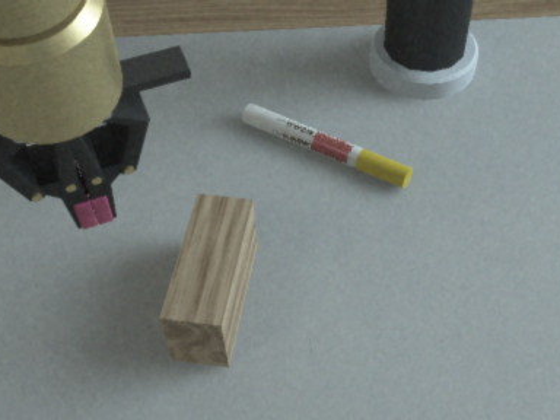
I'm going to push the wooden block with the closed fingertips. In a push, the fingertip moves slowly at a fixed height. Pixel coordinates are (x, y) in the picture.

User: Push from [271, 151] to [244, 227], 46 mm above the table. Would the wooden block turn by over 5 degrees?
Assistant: Yes.

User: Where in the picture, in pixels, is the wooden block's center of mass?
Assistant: [212, 278]
